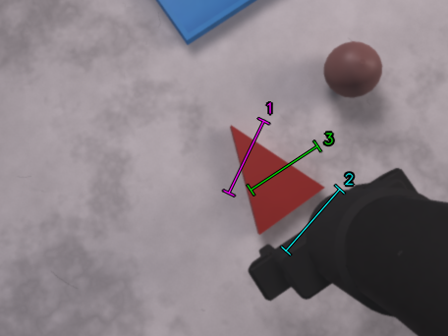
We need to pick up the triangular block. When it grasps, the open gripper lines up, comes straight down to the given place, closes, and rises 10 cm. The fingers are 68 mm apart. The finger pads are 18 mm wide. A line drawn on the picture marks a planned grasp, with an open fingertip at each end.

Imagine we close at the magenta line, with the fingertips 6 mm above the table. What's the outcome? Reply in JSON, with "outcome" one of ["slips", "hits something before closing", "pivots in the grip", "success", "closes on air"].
{"outcome": "success"}
